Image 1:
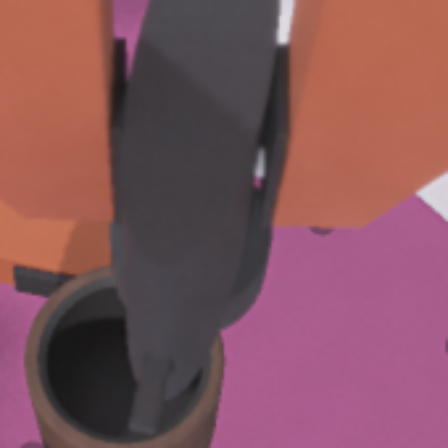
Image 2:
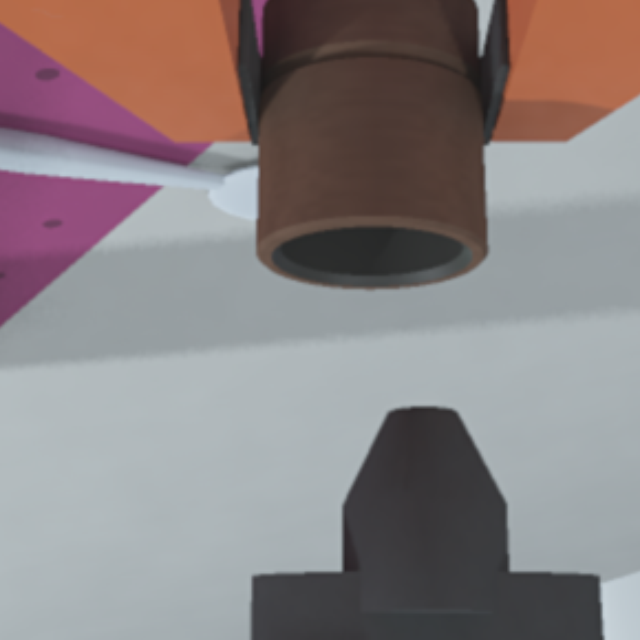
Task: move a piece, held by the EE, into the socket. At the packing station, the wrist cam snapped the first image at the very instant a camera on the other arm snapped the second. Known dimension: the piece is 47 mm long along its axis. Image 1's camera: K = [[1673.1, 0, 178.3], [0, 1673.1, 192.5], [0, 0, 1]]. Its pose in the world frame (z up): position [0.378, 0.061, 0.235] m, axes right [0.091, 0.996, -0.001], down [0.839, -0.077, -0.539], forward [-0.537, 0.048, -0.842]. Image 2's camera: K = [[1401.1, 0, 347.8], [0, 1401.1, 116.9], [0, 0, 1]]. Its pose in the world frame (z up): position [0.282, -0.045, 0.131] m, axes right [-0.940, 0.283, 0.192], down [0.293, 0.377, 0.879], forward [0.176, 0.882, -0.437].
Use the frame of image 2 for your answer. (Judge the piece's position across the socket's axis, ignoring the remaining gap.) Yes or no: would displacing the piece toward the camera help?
Yes

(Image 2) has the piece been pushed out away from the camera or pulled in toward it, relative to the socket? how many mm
pushed out away from the camera, 5.1 mm
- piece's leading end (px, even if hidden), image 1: (186, 289)
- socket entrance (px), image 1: (124, 357)
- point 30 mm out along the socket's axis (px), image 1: (119, 256)
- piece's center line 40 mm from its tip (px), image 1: (199, 108)
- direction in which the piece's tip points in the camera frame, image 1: [-0.02, 0.36, 0.93]
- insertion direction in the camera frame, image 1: [-0.02, 0.36, 0.93]
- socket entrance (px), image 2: (371, 258)
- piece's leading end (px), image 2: (422, 413)
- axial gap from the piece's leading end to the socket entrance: 11.8 mm
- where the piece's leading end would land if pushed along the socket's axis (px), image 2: (419, 275)
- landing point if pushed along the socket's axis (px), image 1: (184, 326)

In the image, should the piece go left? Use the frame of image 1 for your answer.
Yes
